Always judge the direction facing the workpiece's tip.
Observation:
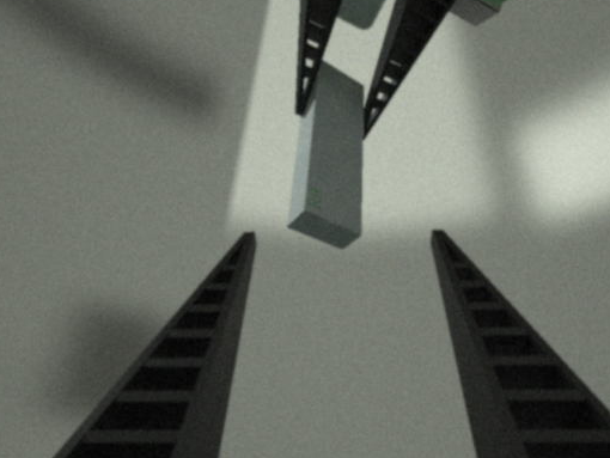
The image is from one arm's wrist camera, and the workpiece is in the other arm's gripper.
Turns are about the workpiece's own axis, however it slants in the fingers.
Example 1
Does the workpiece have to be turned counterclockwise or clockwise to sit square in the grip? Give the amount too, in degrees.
8.9° counterclockwise

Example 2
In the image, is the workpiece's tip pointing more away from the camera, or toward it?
Toward

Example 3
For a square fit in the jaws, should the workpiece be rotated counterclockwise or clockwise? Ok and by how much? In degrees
8.9° counterclockwise
